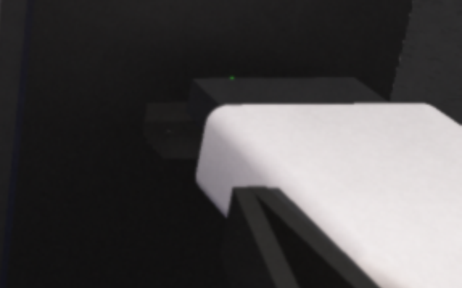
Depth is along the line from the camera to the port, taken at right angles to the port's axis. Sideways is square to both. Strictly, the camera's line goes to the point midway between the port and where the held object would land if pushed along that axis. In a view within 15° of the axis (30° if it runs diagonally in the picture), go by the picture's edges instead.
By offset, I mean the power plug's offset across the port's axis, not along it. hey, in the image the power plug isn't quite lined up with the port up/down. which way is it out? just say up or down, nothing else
up
